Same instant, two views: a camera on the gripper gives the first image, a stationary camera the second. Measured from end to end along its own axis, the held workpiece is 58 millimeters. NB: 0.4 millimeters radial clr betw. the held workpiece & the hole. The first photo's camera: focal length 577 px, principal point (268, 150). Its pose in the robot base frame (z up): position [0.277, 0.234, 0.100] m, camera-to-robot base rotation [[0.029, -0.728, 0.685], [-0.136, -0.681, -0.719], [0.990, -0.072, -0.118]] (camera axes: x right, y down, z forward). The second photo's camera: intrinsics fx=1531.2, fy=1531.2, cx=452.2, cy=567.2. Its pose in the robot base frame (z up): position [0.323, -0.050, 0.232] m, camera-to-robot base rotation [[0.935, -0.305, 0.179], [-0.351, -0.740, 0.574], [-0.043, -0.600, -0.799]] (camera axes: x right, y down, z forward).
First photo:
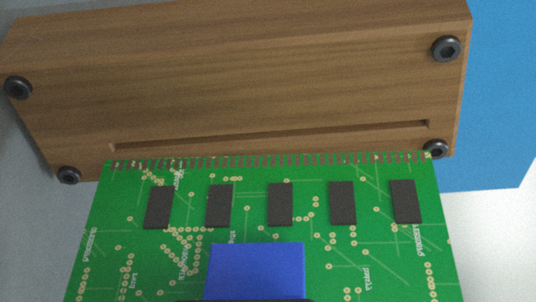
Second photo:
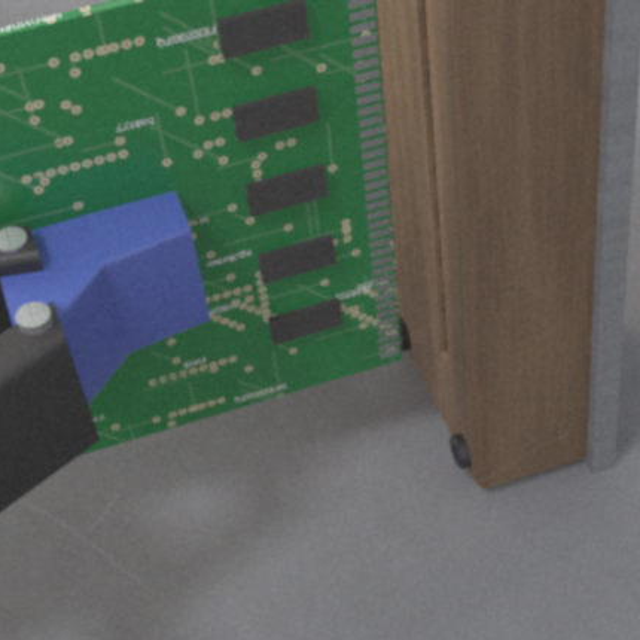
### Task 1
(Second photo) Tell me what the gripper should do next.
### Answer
Turn the held workpiece 3.5° anticlockwise, as seen from its rear end. Then slide it straight in.
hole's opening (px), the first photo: (264, 136)
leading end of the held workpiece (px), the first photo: (264, 156)
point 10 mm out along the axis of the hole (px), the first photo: (263, 165)
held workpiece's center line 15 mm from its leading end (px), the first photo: (262, 204)
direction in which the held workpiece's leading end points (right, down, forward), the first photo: [0.03, -0.73, 0.68]
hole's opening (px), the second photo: (432, 167)
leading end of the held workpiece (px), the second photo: (388, 178)
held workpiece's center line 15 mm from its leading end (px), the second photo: (293, 204)
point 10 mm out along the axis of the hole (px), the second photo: (370, 184)
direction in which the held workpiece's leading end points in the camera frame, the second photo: [0.94, -0.30, 0.18]
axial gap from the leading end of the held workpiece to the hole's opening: 7.1 mm
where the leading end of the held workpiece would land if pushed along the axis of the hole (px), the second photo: (432, 166)
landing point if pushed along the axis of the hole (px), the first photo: (265, 136)
